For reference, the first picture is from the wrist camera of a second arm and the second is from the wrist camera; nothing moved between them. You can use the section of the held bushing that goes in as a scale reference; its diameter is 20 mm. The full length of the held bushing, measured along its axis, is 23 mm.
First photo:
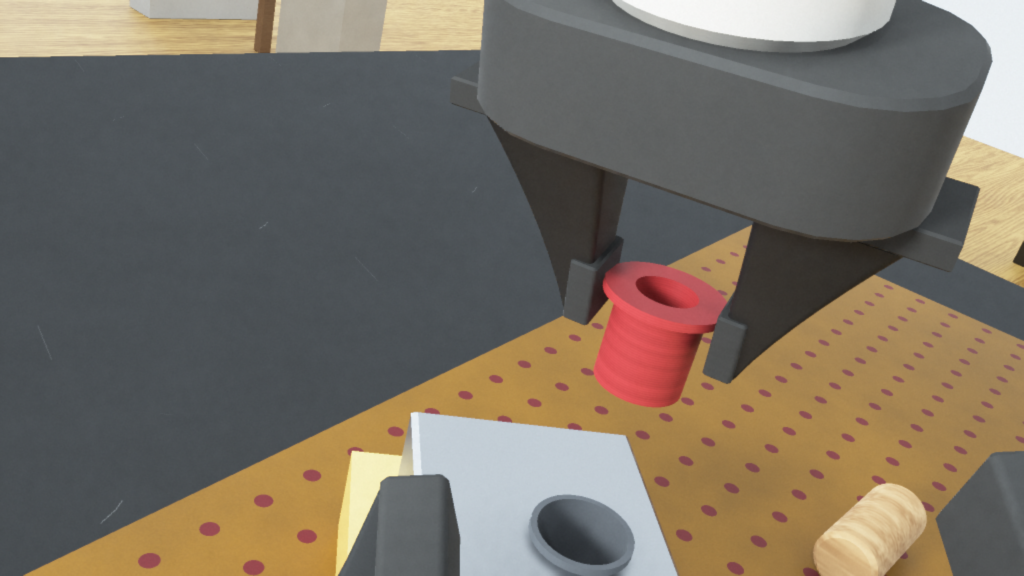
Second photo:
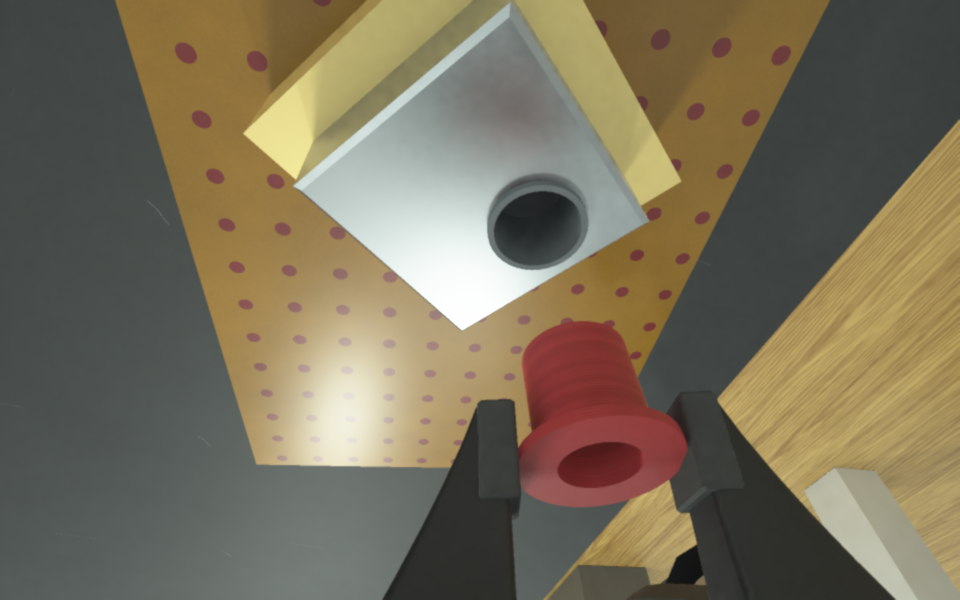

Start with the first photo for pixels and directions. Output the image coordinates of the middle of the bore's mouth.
(582, 530)
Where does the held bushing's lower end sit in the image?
(637, 380)
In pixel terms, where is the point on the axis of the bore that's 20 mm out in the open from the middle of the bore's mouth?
(604, 465)
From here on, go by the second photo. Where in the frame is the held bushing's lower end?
(573, 358)
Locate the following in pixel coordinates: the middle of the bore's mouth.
(538, 230)
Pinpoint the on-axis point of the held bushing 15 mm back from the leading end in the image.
(590, 424)
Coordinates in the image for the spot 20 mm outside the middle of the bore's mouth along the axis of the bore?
(550, 280)
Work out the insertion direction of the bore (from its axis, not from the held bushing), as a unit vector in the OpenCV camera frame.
[-0.06, -0.67, 0.74]
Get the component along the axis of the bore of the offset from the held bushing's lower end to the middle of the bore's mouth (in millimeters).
44.1 mm
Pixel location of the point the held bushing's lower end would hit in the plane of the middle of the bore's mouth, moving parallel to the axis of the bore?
(541, 228)
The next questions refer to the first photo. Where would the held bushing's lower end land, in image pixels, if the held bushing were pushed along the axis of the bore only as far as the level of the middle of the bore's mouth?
(586, 531)
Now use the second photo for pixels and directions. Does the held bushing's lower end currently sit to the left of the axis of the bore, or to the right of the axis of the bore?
Right
